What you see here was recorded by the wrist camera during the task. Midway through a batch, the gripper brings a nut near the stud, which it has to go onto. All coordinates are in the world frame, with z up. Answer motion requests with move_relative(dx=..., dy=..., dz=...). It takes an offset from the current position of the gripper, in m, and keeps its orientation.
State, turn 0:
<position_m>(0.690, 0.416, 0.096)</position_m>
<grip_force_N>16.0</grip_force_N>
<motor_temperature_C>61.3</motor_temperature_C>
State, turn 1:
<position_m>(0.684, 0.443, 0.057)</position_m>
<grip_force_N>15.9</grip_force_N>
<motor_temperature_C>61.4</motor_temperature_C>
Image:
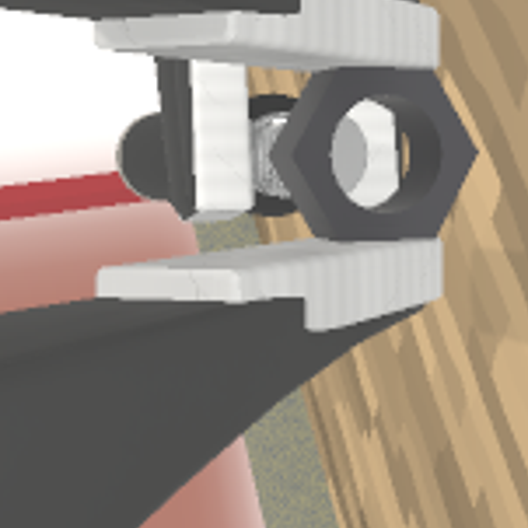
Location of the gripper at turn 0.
(0.690, 0.416, 0.096)

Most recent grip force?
15.9 N
